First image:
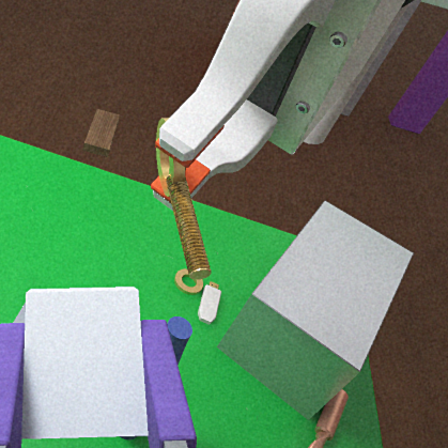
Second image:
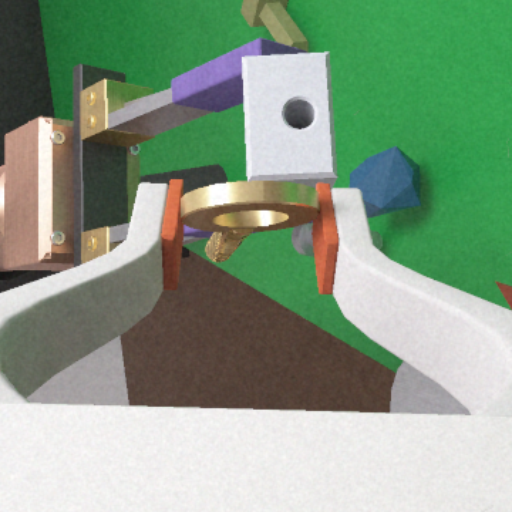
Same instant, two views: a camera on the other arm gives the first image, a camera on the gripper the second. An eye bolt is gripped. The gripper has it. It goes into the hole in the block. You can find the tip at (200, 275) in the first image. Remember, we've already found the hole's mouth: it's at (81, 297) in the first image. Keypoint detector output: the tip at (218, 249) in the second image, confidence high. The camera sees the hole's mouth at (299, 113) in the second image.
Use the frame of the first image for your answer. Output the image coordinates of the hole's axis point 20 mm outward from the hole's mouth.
(80, 232)

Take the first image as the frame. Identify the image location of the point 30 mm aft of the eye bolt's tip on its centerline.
(176, 182)

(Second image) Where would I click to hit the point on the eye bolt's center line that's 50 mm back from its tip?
(261, 194)

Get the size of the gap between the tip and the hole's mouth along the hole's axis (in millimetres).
0.7 mm

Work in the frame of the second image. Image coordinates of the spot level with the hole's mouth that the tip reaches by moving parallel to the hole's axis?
(218, 250)

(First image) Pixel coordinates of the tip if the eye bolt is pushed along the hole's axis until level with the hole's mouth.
(200, 277)

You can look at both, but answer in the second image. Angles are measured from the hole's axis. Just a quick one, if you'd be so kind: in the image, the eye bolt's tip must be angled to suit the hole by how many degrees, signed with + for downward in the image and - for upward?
-5°

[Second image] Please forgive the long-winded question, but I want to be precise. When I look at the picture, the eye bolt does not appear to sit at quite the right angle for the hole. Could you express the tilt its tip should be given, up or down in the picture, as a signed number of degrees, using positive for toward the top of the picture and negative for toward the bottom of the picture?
+5°

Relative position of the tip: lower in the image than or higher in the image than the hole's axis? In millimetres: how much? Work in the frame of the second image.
Lower, 31.6 mm

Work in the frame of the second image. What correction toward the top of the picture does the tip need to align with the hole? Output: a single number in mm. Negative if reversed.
31.6

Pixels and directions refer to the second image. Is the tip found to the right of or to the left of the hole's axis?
Left

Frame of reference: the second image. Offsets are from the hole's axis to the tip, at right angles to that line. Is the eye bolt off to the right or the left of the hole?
It's off to the left.

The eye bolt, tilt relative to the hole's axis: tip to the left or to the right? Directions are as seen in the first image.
Right
